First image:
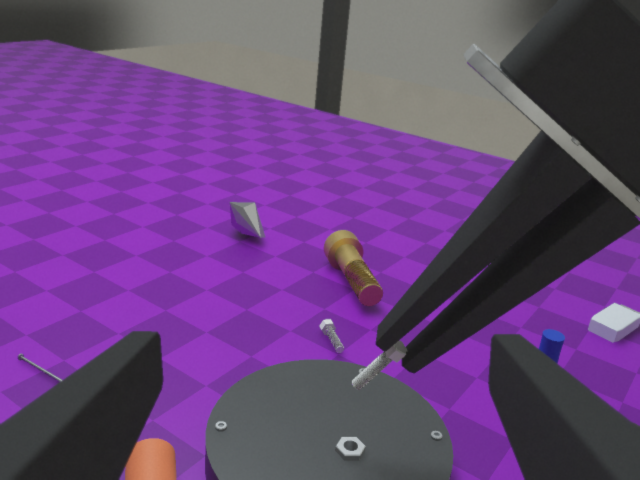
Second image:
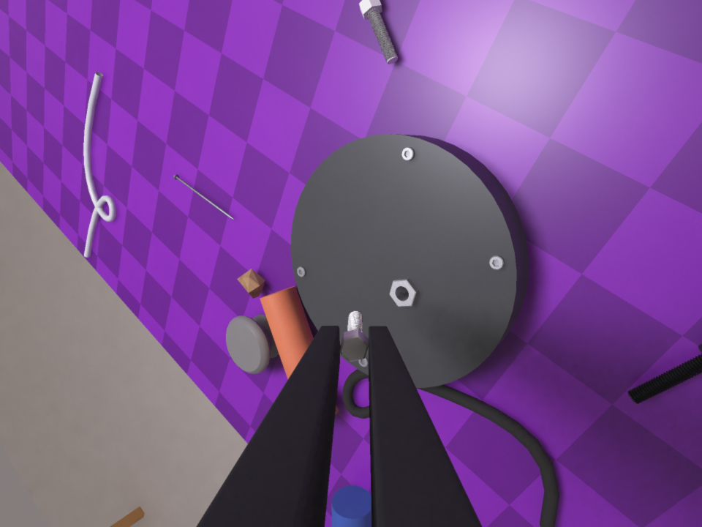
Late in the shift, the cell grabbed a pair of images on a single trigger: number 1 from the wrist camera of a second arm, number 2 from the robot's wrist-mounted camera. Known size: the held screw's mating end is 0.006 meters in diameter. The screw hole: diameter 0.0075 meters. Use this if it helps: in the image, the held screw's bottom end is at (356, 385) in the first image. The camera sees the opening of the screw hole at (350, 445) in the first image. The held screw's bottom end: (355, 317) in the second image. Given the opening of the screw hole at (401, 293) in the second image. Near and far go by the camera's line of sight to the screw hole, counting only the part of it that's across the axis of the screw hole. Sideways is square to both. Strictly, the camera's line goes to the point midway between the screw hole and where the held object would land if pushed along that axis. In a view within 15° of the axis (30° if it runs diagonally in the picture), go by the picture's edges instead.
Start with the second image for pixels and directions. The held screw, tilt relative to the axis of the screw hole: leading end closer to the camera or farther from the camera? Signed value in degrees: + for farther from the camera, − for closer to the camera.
30

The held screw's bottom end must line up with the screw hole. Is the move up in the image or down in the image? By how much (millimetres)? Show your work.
Leading end at (355, 317), screw hole at (401, 293)
Gap along the axis ≈ 37.6 mm
Pushed straight in, it lands at (399, 293)
Its miss has a component of 1.5 px up in the image
Scale that way ≈ 2.06 px/mm
Offset = 1.5 / 2.06 = 0.7 mm
So: down, 0.7 mm

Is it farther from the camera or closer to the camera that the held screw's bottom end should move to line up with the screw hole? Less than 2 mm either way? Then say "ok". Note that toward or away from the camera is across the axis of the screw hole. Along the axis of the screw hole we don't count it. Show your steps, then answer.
The second image: leading end at (355, 317), screw hole at (401, 293)
The first image: leading end at (356, 385), screw hole at (350, 445)
Let g be the gap along the axis, d the offset away from the second image's camera, and s the offset downward in the second image
s ≈ -0.7 mm
In the second image it looks 21.9 mm out along the axis: 0.56 g + 0.83 d = 21.9
In the first image it looks 27.8 mm out along the axis: 0.74 g - 0.38 d - 0.56 s = 27.8
Solving: g = 37.6 mm, d = 1.0 mm
So: ok

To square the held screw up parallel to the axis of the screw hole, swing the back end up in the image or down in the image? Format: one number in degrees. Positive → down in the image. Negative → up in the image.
-18

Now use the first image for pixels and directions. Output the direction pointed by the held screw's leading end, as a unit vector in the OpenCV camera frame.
[-0.62, 0.68, 0.39]

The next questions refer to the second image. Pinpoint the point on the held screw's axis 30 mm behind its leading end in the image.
(354, 347)

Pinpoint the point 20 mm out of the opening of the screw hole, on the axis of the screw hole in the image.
(380, 305)

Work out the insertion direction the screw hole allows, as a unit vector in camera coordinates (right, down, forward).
[0.58, -0.22, 0.78]

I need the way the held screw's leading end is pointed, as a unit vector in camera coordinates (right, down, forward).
[0.03, -0.24, 0.97]

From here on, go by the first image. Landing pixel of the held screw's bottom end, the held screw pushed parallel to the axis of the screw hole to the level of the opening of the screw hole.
(348, 445)
